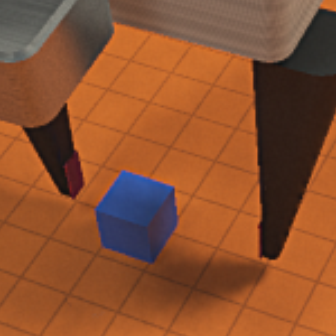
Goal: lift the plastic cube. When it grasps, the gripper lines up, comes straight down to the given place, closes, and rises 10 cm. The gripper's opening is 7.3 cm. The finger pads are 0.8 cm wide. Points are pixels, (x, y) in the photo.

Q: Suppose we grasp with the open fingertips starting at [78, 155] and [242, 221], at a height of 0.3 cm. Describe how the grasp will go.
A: The fingers miss it, and close on air.
